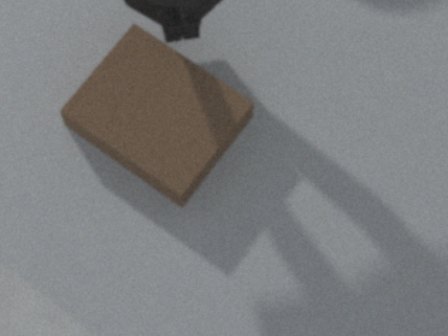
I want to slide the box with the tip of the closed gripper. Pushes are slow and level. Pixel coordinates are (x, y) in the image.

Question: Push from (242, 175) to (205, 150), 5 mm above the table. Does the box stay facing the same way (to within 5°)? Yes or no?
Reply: Yes
